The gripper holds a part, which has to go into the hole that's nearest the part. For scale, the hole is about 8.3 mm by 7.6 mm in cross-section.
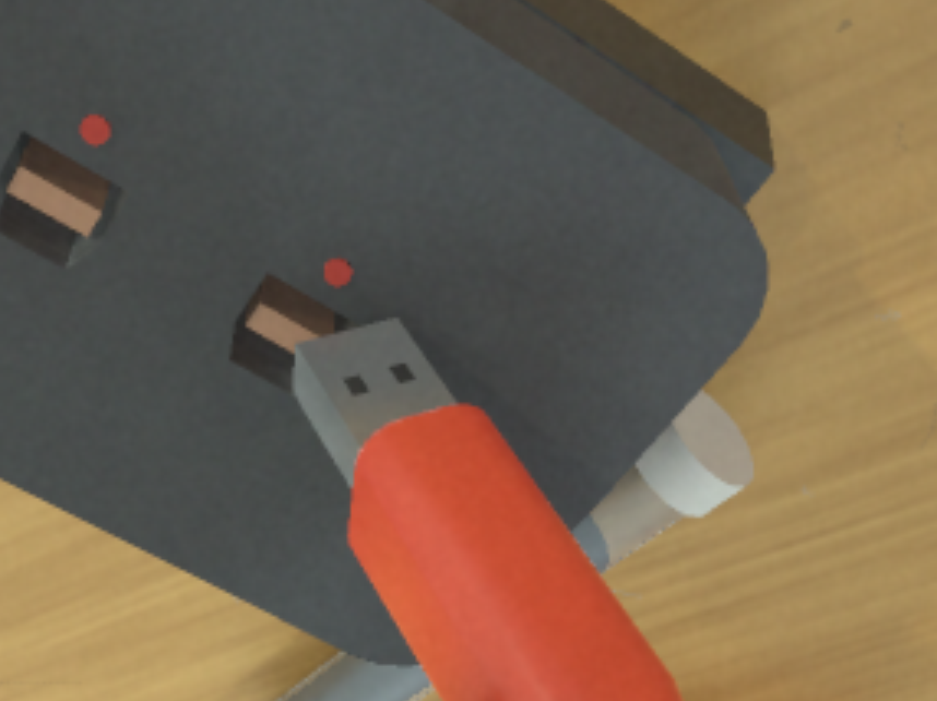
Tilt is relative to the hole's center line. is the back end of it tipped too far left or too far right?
right
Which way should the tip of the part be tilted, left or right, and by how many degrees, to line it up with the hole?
Right, 25 degrees
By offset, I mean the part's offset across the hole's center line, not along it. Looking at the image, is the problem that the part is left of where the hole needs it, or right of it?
It's right of it.
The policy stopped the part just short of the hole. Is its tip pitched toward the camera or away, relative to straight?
Its tip is pitched toward the camera.
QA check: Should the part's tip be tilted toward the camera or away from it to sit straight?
The tip should be tilted 14° away from the camera.
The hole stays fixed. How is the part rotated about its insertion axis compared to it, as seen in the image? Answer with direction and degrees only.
counterclockwise 32 degrees
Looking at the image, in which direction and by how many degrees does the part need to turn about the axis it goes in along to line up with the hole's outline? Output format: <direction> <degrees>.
clockwise 32
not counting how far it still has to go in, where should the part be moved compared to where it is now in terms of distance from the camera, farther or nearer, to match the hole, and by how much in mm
nearer, 0.9 mm
